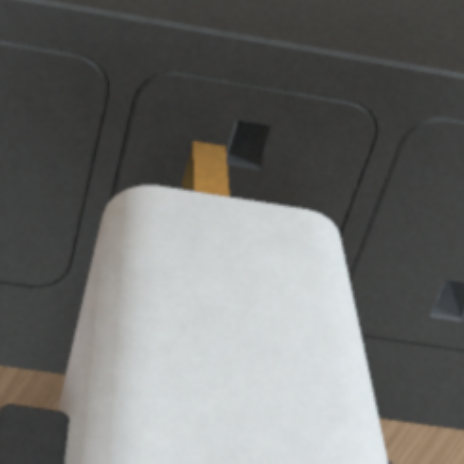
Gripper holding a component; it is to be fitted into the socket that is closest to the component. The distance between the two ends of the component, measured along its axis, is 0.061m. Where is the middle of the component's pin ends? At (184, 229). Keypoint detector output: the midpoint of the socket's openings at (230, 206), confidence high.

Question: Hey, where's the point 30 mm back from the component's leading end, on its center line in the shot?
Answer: (188, 444)
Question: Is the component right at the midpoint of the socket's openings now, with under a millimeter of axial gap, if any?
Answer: No
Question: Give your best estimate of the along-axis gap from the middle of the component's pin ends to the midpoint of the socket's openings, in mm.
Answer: 11 mm
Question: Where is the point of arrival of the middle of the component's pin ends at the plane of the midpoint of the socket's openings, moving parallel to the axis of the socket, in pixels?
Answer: (184, 170)
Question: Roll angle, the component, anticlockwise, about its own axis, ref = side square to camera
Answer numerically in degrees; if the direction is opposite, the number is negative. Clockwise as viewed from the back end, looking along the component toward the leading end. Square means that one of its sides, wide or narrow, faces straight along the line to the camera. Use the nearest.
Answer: -13
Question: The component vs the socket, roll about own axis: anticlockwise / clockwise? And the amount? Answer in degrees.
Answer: 0°
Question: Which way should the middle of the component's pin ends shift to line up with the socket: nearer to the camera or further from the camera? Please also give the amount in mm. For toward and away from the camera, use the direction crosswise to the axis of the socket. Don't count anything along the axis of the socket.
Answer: Further, 7 mm
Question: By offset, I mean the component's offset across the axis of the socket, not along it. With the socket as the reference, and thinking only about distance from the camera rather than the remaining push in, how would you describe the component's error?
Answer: Closer to the camera than the target
